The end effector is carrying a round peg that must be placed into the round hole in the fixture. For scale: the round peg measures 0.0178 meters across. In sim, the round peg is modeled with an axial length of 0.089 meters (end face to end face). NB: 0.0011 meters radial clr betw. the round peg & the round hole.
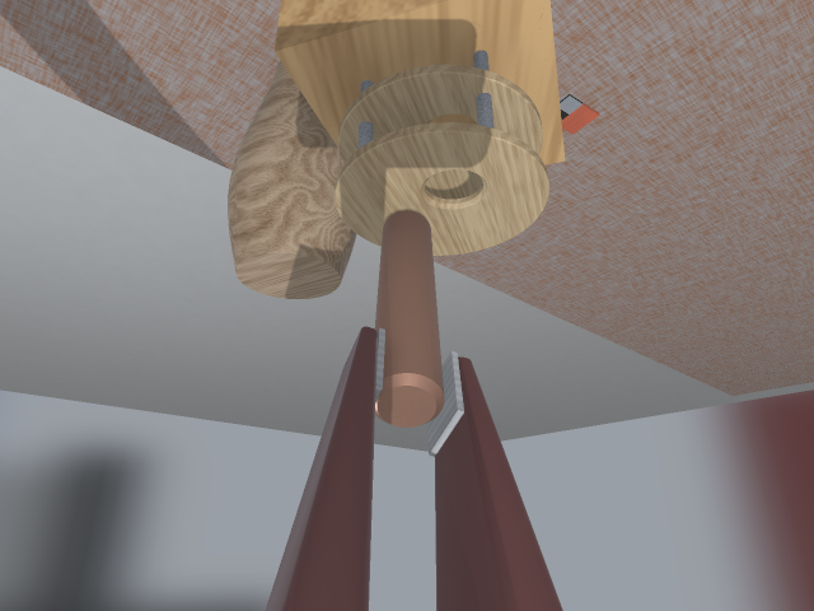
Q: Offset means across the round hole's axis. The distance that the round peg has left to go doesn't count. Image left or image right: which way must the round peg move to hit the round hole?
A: Image right
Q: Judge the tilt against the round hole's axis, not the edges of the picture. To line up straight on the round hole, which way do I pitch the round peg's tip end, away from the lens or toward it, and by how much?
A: Toward the lens, 31°
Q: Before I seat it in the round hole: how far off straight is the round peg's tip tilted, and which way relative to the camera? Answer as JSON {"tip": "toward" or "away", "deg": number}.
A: {"tip": "away", "deg": 31}
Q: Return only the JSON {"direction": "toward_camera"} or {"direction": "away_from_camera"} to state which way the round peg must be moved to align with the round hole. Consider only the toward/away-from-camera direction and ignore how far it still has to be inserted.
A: {"direction": "toward_camera"}
